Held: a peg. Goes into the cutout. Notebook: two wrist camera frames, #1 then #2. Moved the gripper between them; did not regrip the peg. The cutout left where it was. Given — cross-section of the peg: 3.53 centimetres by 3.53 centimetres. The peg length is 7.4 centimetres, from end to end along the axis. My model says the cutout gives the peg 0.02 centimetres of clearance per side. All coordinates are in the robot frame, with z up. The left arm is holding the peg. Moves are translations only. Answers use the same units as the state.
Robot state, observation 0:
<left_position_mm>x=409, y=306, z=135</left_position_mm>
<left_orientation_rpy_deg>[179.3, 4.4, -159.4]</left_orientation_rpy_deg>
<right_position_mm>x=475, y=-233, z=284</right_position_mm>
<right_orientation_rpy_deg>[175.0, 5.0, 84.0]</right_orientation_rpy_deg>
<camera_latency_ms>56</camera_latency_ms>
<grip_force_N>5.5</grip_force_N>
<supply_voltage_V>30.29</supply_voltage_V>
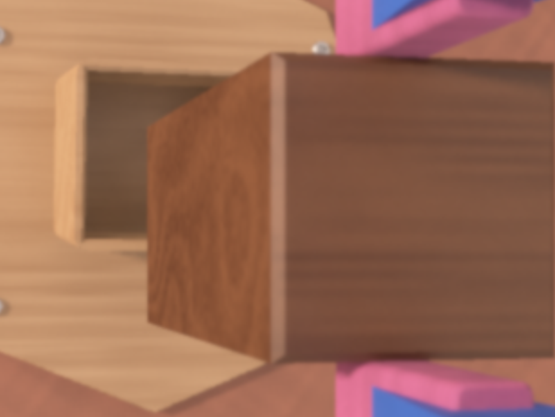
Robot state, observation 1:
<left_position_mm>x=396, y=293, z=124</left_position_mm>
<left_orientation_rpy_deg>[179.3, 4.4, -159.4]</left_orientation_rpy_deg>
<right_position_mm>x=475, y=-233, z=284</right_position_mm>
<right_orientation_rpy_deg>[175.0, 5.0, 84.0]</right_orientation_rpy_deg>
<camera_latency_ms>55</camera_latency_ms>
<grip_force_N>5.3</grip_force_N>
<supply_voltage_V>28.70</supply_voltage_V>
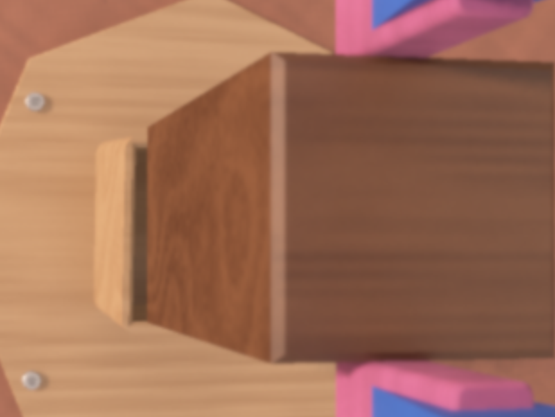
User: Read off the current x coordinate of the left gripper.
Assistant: 396 mm
